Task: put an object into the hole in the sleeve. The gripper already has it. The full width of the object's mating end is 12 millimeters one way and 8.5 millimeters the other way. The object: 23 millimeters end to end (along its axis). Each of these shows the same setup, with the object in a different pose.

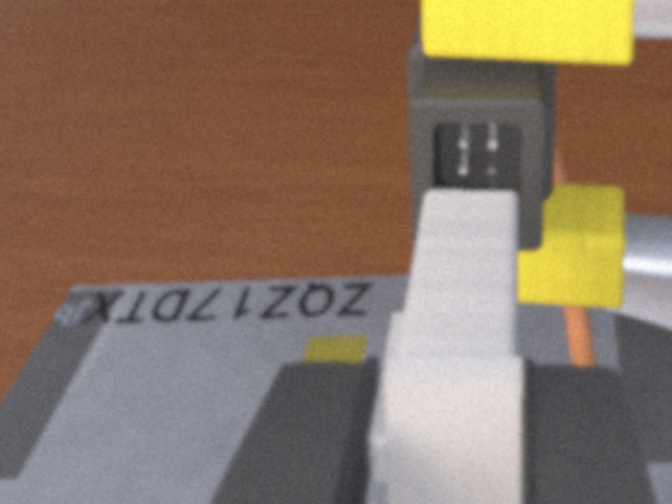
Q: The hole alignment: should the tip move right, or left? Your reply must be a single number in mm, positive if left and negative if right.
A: 0.0

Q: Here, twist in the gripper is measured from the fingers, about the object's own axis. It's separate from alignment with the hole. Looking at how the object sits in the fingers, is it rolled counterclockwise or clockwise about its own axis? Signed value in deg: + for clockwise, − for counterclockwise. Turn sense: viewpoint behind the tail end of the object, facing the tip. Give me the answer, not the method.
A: 0

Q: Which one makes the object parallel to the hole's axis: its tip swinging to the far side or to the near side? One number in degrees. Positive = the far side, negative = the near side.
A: 0
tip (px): x=471, y=248
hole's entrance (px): x=477, y=179

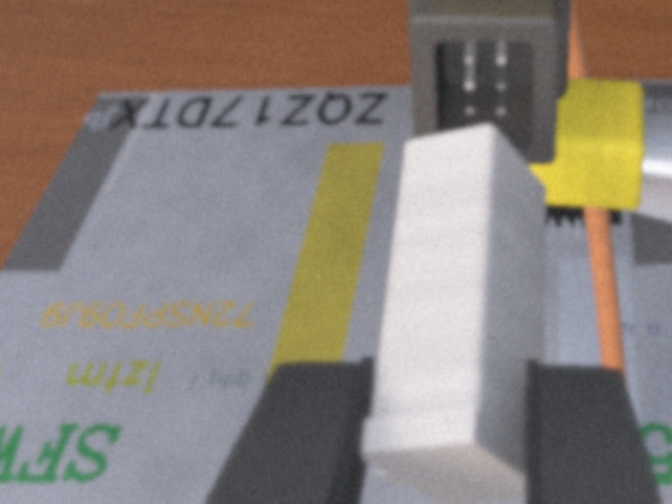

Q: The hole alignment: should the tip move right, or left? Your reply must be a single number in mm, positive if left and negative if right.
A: -0.1

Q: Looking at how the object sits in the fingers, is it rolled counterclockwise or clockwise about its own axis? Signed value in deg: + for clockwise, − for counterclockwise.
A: -24

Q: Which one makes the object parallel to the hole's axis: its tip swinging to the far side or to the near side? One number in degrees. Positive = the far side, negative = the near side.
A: 18
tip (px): x=477, y=164
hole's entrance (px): x=484, y=96

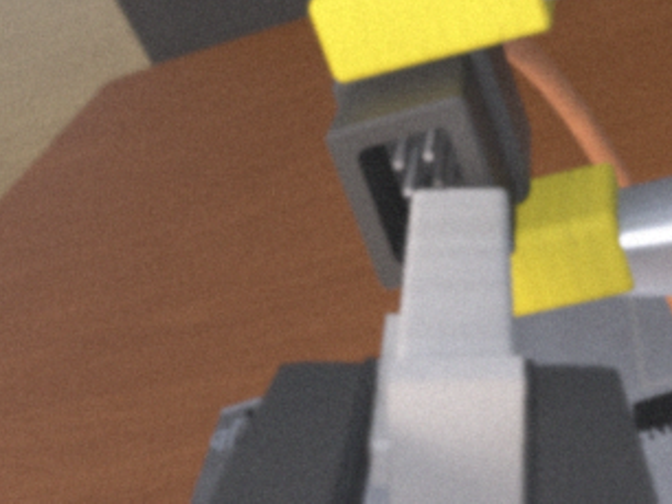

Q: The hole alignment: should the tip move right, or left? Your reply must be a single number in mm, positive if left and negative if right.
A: 4.2

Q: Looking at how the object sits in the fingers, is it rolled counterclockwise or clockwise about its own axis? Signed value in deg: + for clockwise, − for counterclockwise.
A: 0

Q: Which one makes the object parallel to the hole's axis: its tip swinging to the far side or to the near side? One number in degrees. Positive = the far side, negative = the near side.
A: 1
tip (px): x=460, y=246
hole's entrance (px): x=421, y=197

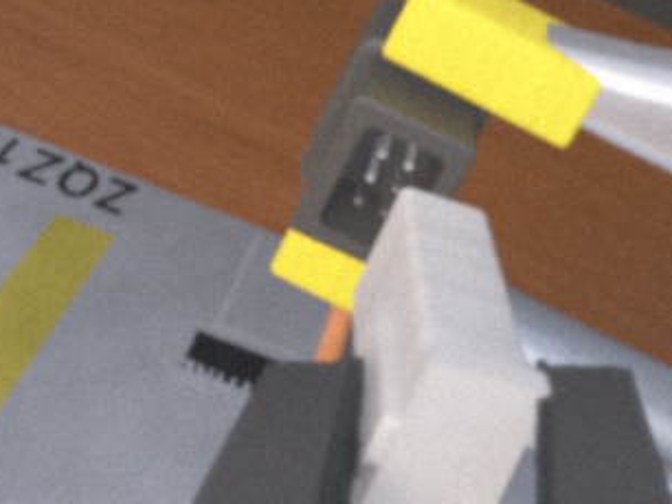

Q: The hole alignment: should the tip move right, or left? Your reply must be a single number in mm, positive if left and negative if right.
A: 4.8

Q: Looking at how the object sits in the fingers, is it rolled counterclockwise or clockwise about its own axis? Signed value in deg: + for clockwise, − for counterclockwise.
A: 25

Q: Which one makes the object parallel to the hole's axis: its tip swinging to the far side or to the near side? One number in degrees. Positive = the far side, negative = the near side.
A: -4
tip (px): x=418, y=255
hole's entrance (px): x=381, y=192

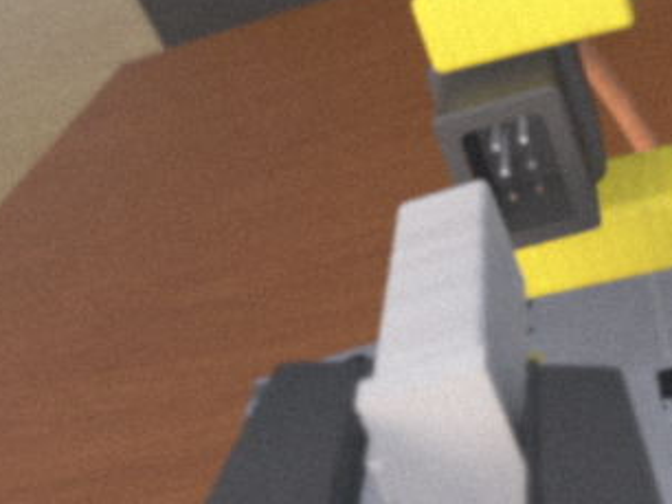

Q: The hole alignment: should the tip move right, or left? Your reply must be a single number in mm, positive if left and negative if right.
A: -5.0

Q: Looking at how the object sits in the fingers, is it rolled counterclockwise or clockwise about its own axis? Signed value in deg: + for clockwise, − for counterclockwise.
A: -19

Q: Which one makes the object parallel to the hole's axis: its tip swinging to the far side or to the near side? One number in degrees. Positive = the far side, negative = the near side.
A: 1
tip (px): x=463, y=245
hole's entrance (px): x=518, y=176

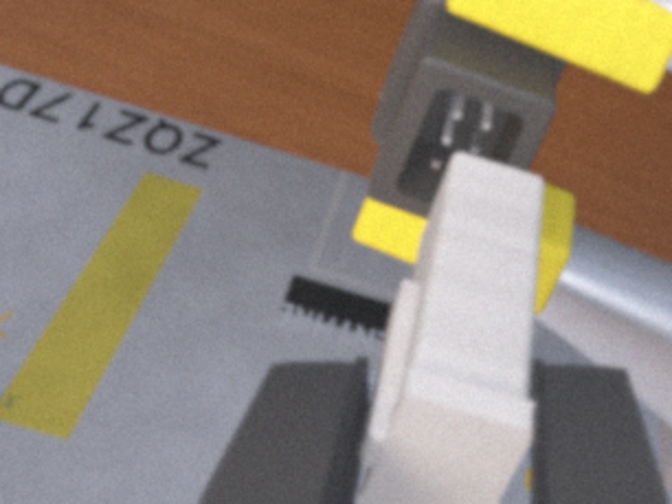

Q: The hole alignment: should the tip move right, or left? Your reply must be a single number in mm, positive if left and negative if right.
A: 2.7

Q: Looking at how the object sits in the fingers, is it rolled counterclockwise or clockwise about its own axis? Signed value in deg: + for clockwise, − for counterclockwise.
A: 18

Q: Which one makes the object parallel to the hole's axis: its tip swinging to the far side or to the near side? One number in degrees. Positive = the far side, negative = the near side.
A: 8
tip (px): x=481, y=209
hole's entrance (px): x=459, y=154

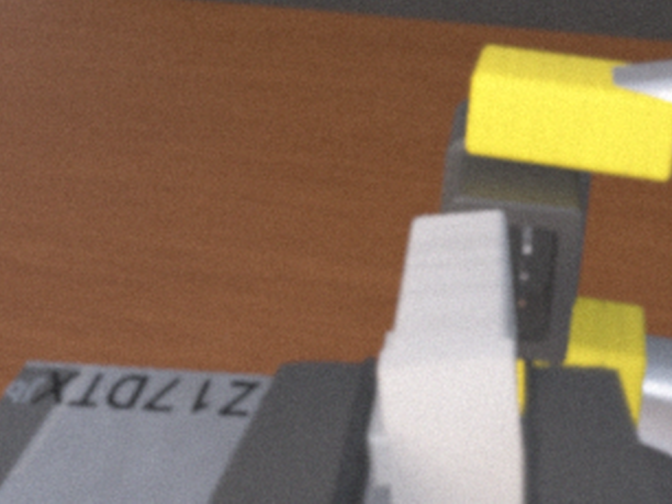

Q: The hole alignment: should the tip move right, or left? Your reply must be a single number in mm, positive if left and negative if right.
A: -4.4

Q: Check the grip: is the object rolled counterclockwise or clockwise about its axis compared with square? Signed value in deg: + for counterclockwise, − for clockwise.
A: 5

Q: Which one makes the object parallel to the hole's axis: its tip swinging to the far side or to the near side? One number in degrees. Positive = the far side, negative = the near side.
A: -2
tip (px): x=464, y=275
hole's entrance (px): x=509, y=283

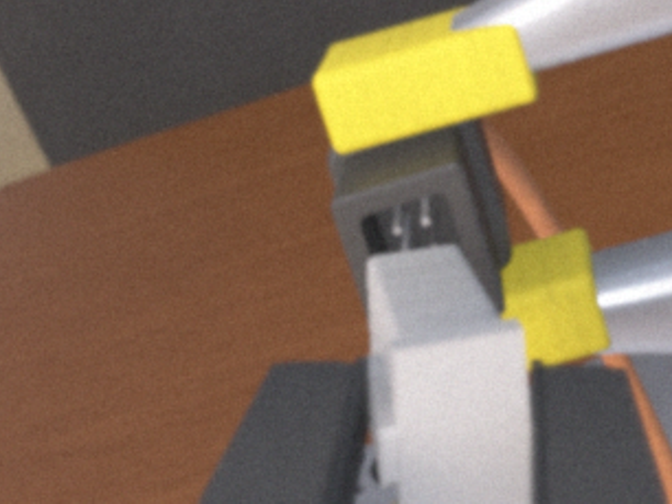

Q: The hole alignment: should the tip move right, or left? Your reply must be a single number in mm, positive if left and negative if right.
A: 0.0

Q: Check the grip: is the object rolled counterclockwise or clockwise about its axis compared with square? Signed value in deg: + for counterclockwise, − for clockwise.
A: 5

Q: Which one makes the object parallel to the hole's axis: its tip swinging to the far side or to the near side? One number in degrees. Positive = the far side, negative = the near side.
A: -13
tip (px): x=417, y=318
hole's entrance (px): x=419, y=260
